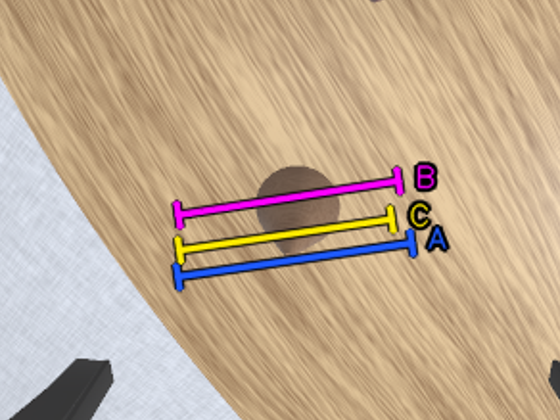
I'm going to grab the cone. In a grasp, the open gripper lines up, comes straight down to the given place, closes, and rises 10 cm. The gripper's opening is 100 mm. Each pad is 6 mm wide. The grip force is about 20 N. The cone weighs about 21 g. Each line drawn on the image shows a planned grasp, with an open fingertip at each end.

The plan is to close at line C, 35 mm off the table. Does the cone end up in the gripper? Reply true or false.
true
